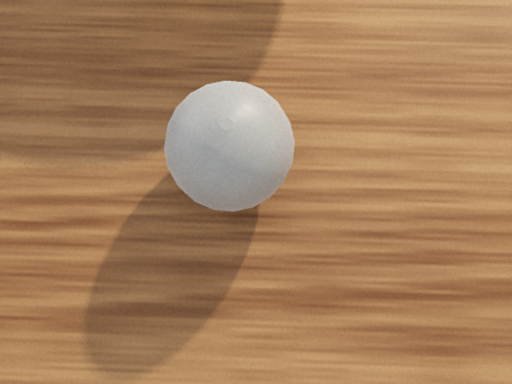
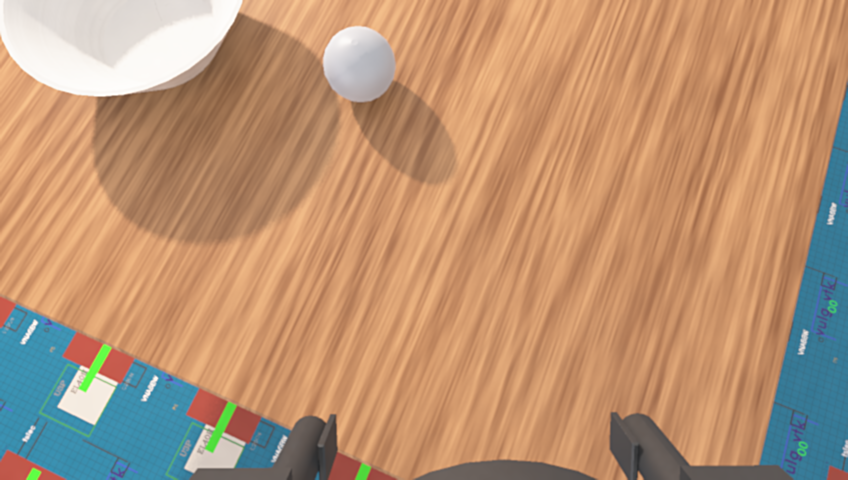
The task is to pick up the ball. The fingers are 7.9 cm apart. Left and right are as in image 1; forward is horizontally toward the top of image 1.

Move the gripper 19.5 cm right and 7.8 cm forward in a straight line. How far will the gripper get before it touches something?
All the way
